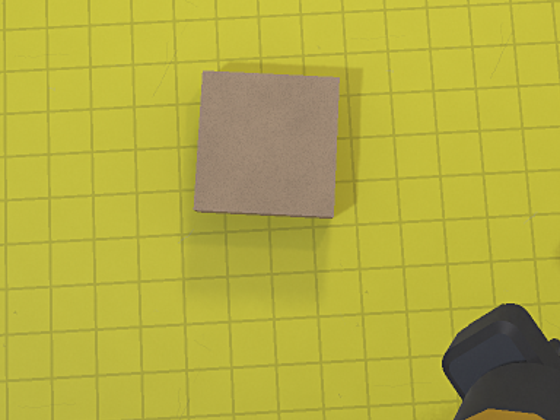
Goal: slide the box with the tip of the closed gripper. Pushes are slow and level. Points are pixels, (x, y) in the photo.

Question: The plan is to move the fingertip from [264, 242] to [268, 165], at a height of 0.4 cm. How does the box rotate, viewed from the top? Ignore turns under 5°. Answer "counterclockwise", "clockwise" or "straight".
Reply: straight

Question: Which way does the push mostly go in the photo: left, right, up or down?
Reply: up
